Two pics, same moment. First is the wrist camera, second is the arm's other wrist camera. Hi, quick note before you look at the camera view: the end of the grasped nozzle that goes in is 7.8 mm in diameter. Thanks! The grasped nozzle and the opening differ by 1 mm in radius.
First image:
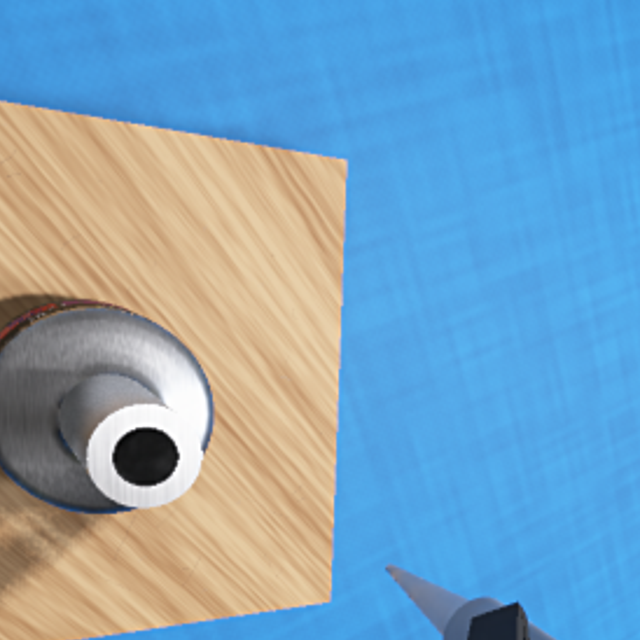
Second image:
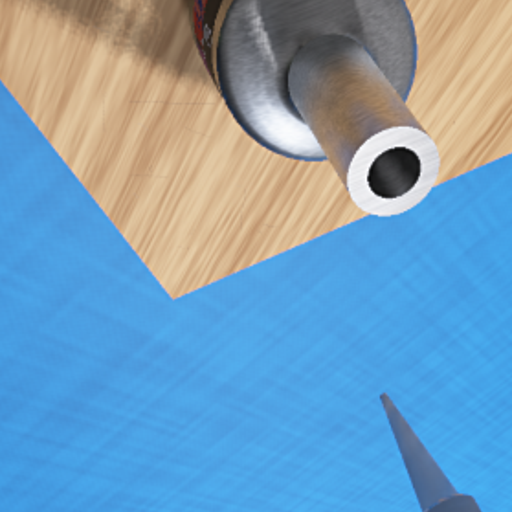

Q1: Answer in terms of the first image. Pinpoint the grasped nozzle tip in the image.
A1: (389, 567)
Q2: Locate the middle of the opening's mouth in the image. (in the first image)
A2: (146, 457)
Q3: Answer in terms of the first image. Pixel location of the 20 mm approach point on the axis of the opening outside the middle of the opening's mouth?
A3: (178, 490)
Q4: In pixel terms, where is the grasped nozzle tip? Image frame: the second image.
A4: (383, 395)
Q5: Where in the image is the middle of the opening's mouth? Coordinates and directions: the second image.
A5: (394, 173)
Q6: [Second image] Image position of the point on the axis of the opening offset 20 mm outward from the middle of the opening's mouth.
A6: (446, 250)
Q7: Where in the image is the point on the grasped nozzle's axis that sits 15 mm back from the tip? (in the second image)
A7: (414, 453)
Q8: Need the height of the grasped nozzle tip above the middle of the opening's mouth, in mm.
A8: 15.3
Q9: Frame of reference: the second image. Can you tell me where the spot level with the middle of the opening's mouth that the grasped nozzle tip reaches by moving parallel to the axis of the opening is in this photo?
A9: (354, 342)
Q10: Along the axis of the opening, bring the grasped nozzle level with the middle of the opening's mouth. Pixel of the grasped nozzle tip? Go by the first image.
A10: (353, 540)
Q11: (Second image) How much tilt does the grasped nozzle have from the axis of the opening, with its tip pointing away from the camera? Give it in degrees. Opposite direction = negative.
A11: 0.0
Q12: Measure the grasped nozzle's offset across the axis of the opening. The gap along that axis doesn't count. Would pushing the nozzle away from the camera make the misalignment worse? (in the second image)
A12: Yes
